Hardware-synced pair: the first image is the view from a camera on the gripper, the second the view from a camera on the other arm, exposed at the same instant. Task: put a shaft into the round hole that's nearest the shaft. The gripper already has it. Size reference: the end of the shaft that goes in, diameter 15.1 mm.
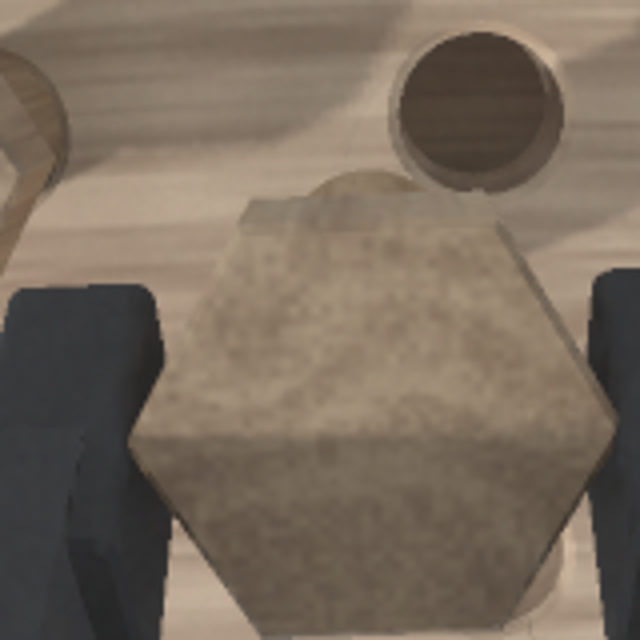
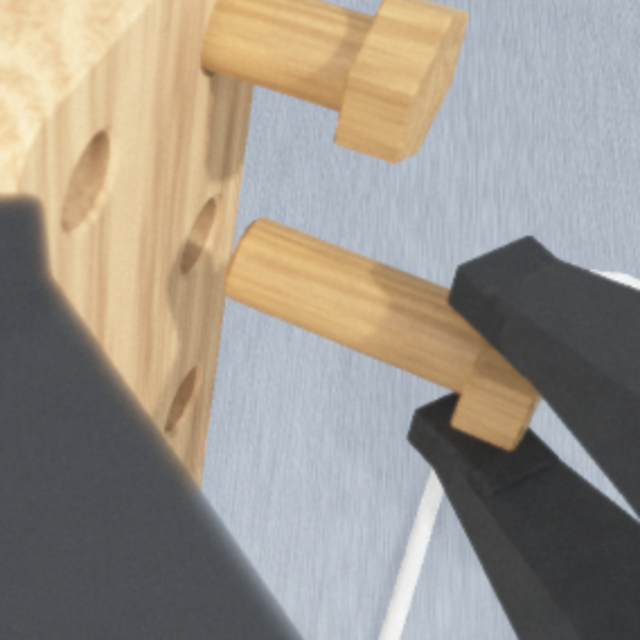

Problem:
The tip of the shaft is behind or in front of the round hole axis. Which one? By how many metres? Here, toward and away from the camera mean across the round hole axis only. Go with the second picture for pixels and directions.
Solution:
In front, 0.0150 m

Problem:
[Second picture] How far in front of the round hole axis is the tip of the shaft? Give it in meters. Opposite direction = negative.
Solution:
0.0150

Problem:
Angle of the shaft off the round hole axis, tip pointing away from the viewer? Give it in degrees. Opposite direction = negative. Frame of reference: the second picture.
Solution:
-1
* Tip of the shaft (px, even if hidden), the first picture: [370, 255]
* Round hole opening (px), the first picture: [482, 115]
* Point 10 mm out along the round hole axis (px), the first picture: [488, 124]
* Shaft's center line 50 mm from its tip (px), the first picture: [374, 421]
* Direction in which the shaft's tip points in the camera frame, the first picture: [-0.04, -0.32, 0.95]
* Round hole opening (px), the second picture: [202, 237]
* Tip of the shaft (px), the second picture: [241, 255]
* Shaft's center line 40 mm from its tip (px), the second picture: [467, 346]
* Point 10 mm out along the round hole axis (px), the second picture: [252, 256]
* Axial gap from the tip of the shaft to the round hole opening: 0.0120 m
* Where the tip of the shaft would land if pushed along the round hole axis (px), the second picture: [178, 232]
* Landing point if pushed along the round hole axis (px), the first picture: [372, 233]

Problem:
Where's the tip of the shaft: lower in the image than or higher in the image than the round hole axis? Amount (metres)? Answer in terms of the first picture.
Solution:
Lower, 0.0111 m
